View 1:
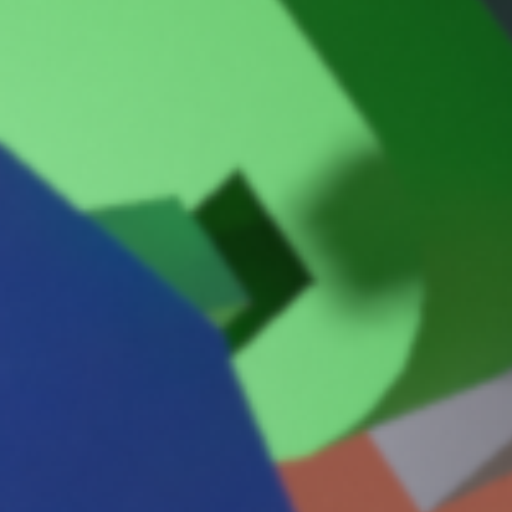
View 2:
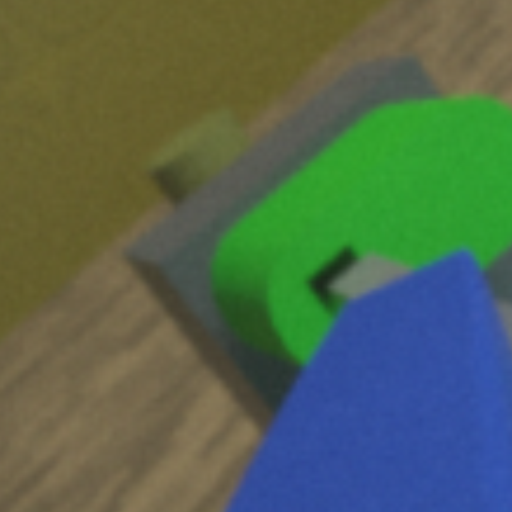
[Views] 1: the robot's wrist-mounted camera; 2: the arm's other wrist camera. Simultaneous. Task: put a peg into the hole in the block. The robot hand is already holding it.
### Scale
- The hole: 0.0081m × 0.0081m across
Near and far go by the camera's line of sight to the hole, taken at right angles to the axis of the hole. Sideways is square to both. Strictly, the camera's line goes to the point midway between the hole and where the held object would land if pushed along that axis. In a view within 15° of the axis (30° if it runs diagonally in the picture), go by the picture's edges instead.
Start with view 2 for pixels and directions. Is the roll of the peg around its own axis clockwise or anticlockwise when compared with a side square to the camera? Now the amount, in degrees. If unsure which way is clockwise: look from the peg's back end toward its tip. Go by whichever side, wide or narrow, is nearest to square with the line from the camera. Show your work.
Across its tip, its midline runs from (342, 308) to (383, 273)
Square to the camera, that would run from (352, 315) to (374, 265)
So it's rolled about 29° clockwise
Answer: clockwise, 29 degrees

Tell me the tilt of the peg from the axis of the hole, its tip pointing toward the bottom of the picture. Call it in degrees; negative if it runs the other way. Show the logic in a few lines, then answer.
Tip at (363, 290)
10 mm back along its center line: (401, 307)
If it were straight, that would be at (398, 298)
The difference has a component of 8.3 px toward the bottom of the picture
At about 8.24 px/mm, that's 8.3 / 8.24 = 1.0 mm
Its back end leans asin(1.0 / 10) = 6° that way, so its tip points toward the top of the picture
Answer: -6
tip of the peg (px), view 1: (168, 287)
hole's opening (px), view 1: (232, 265)
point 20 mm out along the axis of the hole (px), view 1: (26, 319)
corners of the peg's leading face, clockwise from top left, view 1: (89, 273), (177, 194), (250, 301), (159, 380)
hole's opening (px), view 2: (343, 285)
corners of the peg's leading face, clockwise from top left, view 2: (328, 287), (369, 252), (396, 293), (356, 328)
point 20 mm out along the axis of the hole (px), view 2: (412, 300)
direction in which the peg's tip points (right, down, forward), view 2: [-0.51, -0.01, 0.86]
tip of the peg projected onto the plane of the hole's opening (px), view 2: (341, 285)
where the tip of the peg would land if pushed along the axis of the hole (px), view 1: (232, 270)
